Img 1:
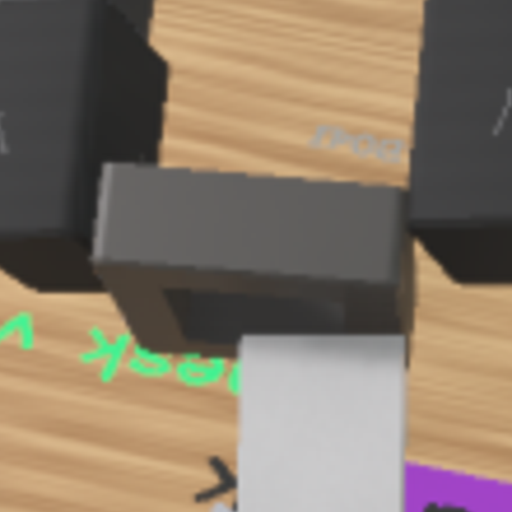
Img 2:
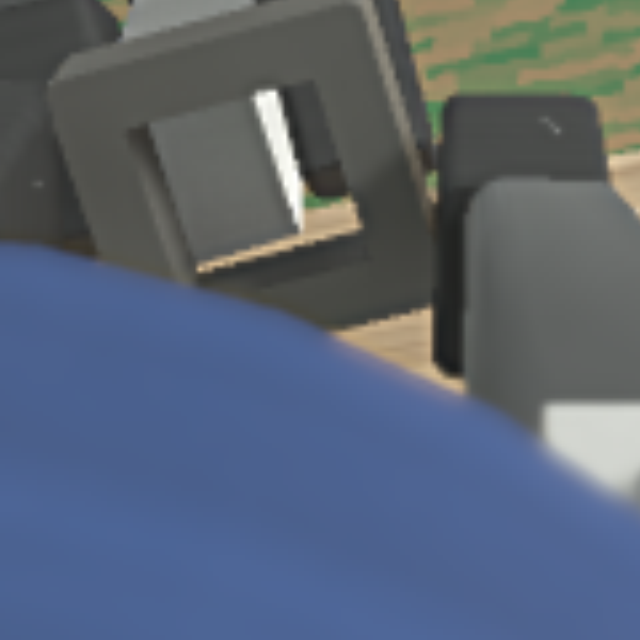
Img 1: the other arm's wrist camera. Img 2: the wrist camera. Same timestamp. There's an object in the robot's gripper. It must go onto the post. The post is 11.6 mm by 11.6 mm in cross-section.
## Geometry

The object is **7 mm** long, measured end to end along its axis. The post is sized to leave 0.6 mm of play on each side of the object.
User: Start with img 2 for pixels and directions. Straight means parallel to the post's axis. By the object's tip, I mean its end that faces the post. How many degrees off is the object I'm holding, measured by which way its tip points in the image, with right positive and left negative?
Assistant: 4°
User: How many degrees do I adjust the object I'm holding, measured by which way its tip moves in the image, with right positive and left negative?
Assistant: -4°
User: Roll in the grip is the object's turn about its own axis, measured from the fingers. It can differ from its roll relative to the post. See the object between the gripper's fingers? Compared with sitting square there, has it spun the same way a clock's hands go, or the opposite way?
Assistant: It has spun the opposite way to a clock's hands, by 17°.
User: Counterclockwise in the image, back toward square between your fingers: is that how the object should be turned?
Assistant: No
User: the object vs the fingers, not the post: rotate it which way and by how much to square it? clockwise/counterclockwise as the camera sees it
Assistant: clockwise, 17°
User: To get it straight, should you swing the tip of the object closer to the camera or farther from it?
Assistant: farther
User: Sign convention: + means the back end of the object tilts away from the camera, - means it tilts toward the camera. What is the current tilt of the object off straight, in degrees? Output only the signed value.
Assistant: +2
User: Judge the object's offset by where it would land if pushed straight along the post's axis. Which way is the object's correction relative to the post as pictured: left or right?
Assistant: Left
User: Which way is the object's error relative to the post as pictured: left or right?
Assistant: Right
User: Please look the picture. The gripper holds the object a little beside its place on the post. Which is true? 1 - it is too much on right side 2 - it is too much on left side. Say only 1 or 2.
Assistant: 1
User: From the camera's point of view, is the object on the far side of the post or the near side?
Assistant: The near side
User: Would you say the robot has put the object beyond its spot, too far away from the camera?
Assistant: No
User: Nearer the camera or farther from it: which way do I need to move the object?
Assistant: Farther from it.
